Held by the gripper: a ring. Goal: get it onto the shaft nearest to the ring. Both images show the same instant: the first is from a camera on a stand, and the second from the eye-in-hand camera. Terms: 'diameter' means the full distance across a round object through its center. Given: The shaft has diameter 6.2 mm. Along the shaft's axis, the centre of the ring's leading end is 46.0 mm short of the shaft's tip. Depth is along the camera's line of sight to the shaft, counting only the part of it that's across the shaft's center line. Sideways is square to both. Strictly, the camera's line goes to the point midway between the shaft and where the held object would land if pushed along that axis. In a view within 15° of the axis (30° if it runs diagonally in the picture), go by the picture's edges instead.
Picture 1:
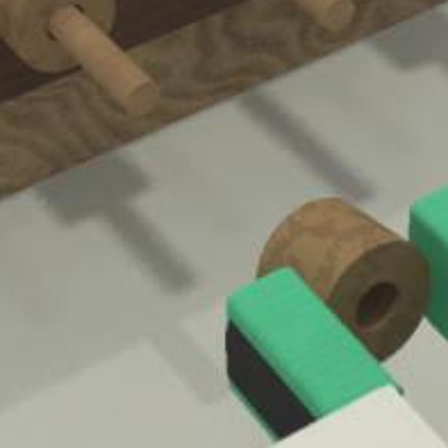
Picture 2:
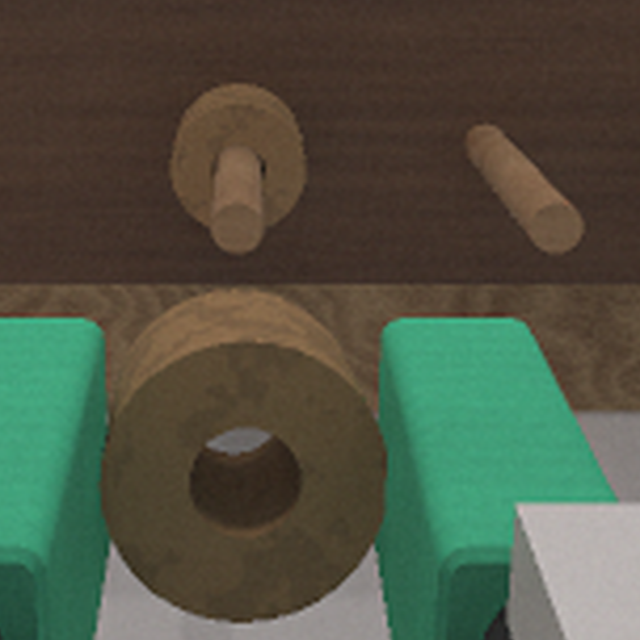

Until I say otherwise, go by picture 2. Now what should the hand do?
Swing the ring's back end 3° left and 8° away from the camera, pivoting on its leading end. Move the ring 0.5 mm away from the camera. Then push it straight on.
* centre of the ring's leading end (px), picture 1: (310, 259)
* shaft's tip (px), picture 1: (143, 99)
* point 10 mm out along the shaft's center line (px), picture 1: (176, 131)
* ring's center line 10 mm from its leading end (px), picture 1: (355, 290)
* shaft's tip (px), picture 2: (237, 228)
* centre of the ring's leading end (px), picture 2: (235, 407)
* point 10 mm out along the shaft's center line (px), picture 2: (237, 257)
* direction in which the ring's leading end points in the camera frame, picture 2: [-0.05, -0.06, 1.00]
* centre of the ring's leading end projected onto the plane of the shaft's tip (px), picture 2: (237, 223)
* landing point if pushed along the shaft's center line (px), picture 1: (143, 96)
